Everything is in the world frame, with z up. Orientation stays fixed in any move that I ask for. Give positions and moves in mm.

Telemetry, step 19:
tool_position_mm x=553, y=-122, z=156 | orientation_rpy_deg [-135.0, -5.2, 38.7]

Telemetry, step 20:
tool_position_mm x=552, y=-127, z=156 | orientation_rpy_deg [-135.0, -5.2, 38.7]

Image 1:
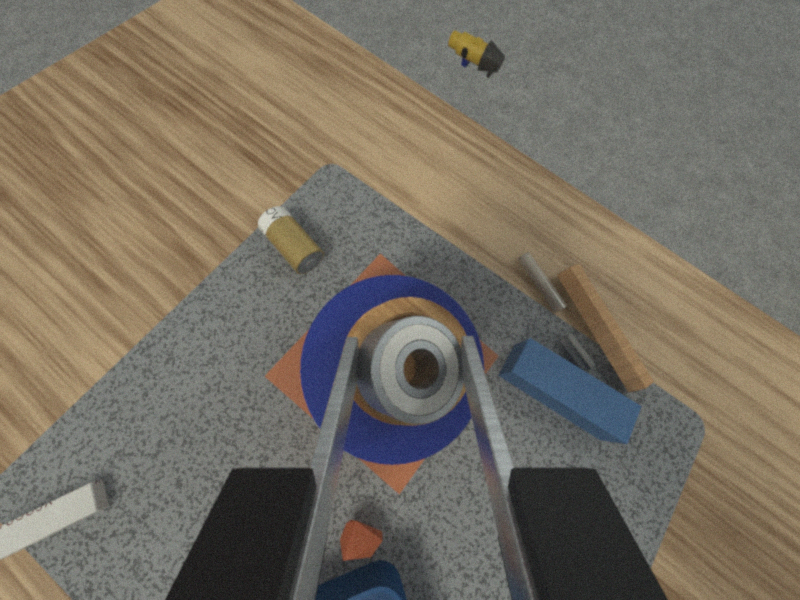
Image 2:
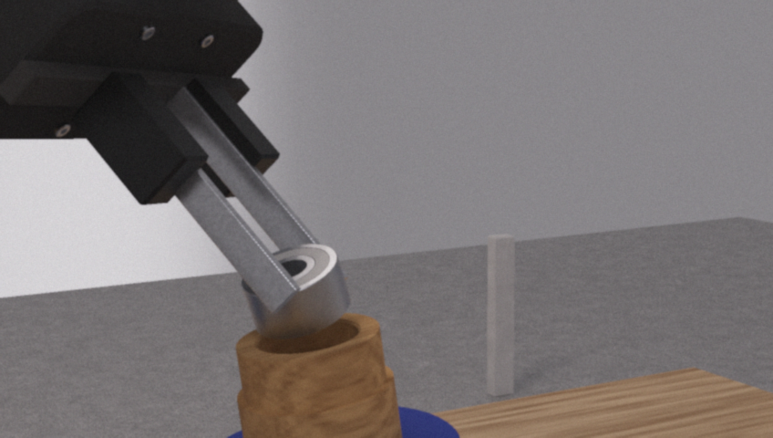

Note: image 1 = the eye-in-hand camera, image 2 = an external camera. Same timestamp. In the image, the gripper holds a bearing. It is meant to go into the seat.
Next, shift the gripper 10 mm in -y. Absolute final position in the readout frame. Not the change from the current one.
x=552, y=-137, z=156

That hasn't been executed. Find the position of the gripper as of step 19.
x=553, y=-122, z=156

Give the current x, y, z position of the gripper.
x=552, y=-127, z=156
